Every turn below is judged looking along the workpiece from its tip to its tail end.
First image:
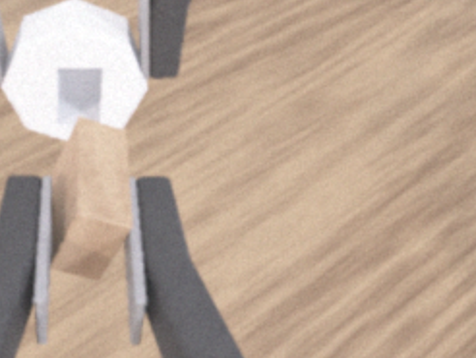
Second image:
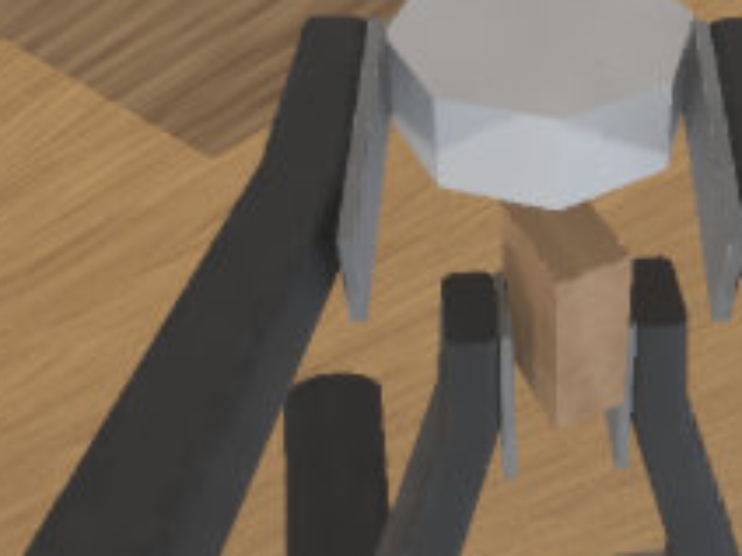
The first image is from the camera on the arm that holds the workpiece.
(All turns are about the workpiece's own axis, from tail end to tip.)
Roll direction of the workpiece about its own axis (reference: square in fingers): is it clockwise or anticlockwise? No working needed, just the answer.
Anticlockwise

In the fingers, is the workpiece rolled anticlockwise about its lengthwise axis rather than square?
Yes
